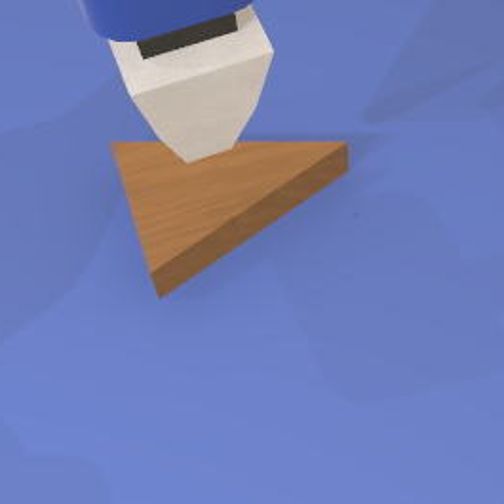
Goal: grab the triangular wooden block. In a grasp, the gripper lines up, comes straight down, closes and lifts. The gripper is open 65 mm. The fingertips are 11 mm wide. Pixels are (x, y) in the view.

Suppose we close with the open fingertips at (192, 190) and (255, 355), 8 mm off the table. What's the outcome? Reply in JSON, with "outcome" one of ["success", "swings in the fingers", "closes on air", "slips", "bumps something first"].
{"outcome": "bumps something first"}
